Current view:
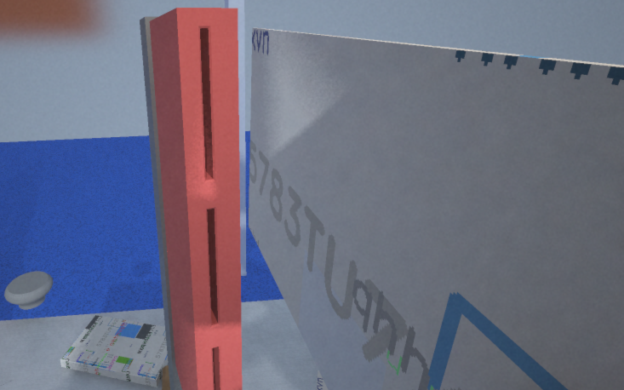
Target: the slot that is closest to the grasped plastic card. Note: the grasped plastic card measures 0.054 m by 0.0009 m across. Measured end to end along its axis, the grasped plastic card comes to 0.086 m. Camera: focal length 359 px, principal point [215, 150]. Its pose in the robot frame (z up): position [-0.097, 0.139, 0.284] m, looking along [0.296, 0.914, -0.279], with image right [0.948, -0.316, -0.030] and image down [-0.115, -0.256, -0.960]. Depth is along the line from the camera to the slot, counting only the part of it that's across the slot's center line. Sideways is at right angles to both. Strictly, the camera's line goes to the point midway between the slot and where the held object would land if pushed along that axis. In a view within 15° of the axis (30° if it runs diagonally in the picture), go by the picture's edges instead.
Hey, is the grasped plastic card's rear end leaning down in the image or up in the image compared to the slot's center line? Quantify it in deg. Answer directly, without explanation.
down, 8°
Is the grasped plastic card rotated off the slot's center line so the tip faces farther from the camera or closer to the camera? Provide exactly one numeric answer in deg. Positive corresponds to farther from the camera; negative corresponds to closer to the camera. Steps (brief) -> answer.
If it were straight, the grasped plastic card would be seen about 28° from end-on
It's seen about 24° from end-on
Its rear end leans 28 - 24 = 4° closer to the camera, so its tip points farther from the camera
Answer: 4
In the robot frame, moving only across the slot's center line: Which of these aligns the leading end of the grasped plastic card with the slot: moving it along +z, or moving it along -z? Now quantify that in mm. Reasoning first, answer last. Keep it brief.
Move down in the image ≈ -1.4 mm, along [-0.51, 0.00, -0.86]
Move farther from the camera ≈ 0.2 mm, along [0.86, 0.00, -0.51]
z: -1.4 × -0.86 + 0.2 × -0.51 = 1.1 mm
Answer: +z, 1.1 mm
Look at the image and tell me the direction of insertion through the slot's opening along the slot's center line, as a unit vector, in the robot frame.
[0.00, 1.00, 0.00]
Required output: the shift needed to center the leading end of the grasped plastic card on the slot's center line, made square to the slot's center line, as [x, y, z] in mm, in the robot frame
[0.9, 0.0, 1.1]
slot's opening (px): [207, 108]
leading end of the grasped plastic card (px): [251, 136]
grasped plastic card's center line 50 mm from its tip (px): [353, 252]
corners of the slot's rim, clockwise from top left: [200, 28], [208, 28], [213, 179], [206, 180]
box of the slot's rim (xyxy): [200, 28, 213, 180]
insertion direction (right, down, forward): [-0.32, -0.26, 0.91]
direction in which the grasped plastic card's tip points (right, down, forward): [-0.18, -0.34, 0.92]
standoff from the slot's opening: 41.7 mm
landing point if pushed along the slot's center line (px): [205, 111]
